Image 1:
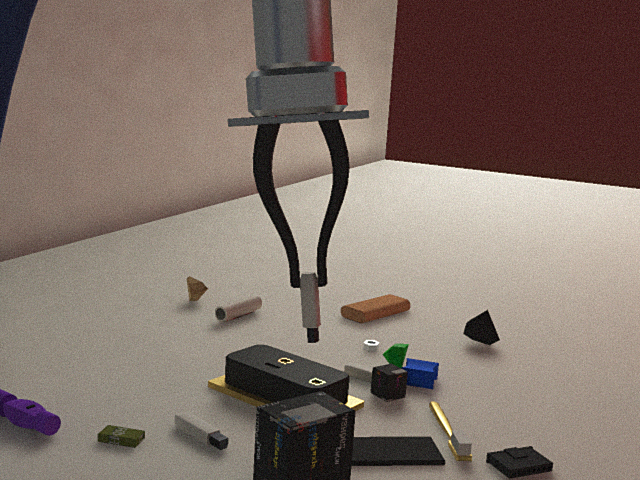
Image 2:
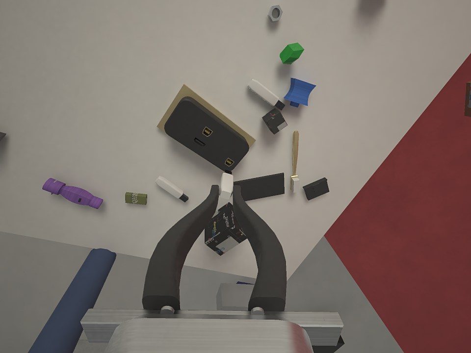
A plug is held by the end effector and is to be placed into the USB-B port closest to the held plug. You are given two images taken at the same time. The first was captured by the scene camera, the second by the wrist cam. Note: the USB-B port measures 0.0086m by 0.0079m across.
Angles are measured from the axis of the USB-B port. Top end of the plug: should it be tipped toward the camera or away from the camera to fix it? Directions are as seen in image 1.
toward
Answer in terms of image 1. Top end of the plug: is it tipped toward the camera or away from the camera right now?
away
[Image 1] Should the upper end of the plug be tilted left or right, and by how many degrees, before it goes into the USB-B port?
Right, 7 degrees
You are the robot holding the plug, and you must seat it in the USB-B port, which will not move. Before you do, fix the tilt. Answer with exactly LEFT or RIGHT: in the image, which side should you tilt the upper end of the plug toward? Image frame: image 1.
RIGHT
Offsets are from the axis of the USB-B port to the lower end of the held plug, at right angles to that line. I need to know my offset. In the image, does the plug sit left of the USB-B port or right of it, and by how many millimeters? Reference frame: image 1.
Left of it, 4.8 mm
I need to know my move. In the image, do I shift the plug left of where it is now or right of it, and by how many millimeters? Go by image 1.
Right of it, 4.8 mm
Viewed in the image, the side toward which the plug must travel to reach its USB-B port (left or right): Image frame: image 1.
Right
